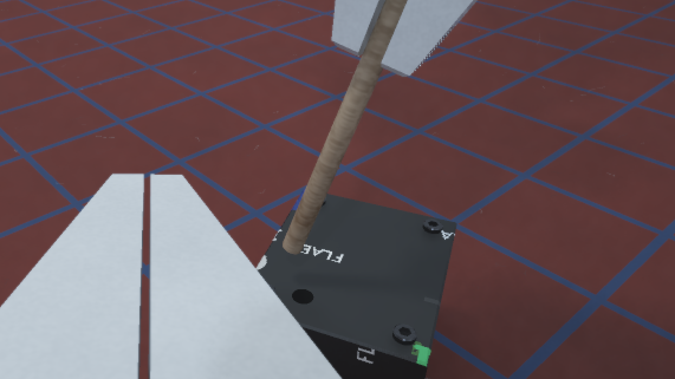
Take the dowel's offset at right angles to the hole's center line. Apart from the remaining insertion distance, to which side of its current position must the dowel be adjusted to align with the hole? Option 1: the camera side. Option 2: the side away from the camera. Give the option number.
1
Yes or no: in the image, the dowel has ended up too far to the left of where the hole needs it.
Yes
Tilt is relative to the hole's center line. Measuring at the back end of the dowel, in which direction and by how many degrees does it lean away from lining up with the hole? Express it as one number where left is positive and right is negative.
-16°
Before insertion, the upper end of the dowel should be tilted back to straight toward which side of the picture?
Left
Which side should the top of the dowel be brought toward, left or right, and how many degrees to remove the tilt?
Left, 16°
